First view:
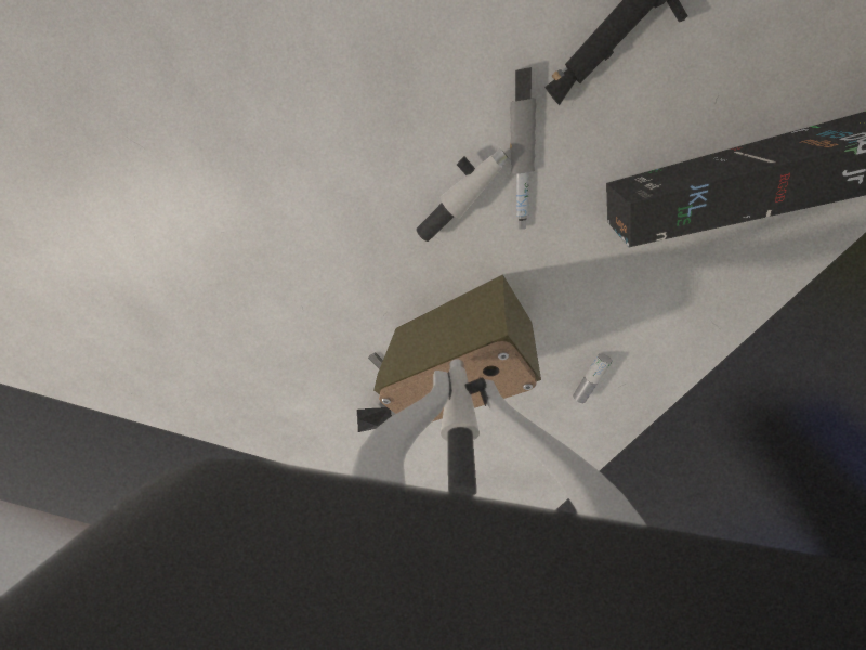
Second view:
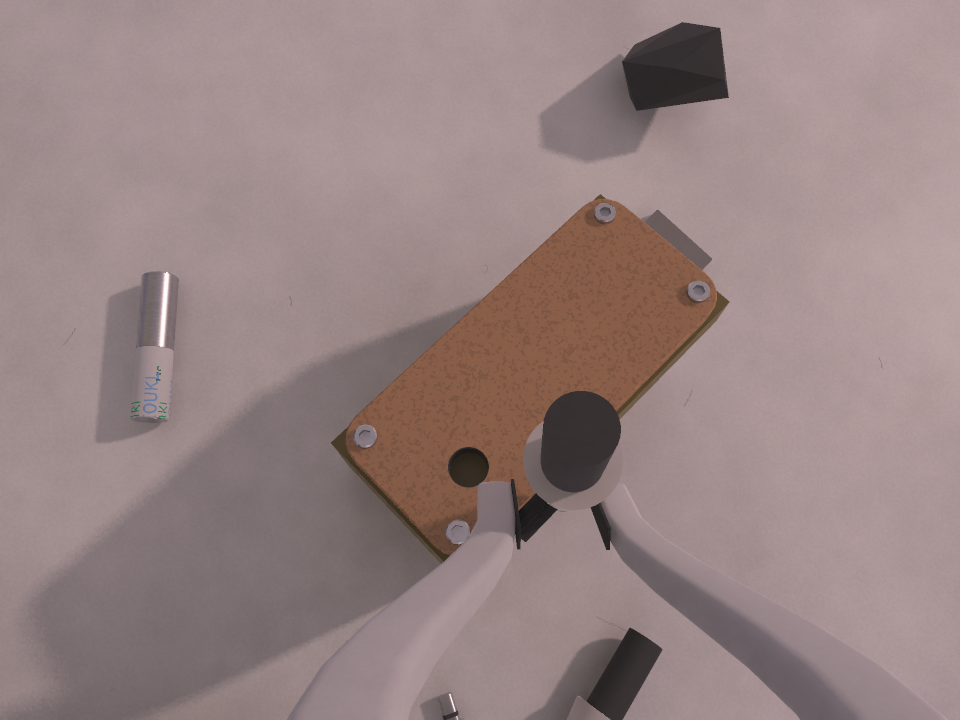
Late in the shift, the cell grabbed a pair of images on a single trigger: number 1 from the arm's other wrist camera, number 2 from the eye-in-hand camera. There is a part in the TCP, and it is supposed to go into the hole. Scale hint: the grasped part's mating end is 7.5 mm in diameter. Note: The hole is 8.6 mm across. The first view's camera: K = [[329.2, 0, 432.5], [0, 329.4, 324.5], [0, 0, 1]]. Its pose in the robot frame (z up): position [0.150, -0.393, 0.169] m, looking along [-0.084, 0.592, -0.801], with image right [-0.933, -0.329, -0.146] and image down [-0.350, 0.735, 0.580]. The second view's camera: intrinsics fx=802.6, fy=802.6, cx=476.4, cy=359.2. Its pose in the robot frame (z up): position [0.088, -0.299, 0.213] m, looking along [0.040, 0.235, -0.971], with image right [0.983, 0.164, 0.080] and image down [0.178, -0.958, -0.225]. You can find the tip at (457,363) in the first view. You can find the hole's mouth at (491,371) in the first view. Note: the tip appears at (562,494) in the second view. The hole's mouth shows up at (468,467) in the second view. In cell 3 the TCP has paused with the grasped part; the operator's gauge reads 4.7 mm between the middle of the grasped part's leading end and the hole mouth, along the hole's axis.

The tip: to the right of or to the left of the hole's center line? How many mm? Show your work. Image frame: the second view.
Tip at (562,494), hole at (468,467)
Gap along the axis ≈ 4.7 mm
Pushed straight in, it lands at (561,497)
Its miss has a component of 92.4 px to the right
Scale that way ≈ 4.58 px/mm
Offset = 92.4 / 4.58 = 20.2 mm
Final answer: 20.2 mm right
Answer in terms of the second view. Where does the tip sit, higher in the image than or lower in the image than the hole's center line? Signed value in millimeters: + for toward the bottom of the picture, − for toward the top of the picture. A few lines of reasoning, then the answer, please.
Tip at (562,494), hole at (468,467)
Gap along the axis ≈ 4.7 mm
Pushed straight in, it lands at (561,497)
Its miss has a component of 31.2 px toward the bottom of the picture
Scale that way ≈ 4.56 px/mm
Offset = 31.2 / 4.56 = 6.8 mm
Final answer: 6.8
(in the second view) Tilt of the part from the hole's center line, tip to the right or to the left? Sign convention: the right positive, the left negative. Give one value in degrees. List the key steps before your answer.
Tip at (562,494)
50 mm back along its center line: (576,446)
If it were straight, that would be at (588,439)
The difference has a component of 12.5 px to the left
At about 6.59 px/mm, that's 12.5 / 6.59 = 1.9 mm
Its tail end leans asin(1.9 / 50) = 2° that way, so its tip points to the right
Final answer: 2
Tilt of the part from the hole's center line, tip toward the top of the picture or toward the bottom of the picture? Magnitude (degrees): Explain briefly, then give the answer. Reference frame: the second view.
Tip at (562,494)
50 mm back along its center line: (576,446)
If it were straight, that would be at (588,439)
The difference has a component of 6.8 px toward the bottom of the picture
At about 6.44 px/mm, that's 6.8 / 6.44 = 1.1 mm
Its tail end leans asin(1.1 / 50) = 1° that way, so its tip points toward the top of the picture
Final answer: 1° up
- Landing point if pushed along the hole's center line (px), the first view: (457,357)
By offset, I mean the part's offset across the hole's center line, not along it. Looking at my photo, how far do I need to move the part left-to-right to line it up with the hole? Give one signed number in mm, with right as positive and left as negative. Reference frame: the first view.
+17.6 mm
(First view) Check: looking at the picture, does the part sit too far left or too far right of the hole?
Too far left
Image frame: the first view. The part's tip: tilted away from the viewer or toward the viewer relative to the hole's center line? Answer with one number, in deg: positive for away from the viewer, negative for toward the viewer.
1
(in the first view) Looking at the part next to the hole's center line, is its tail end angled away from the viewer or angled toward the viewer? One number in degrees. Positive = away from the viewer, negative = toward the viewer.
-1
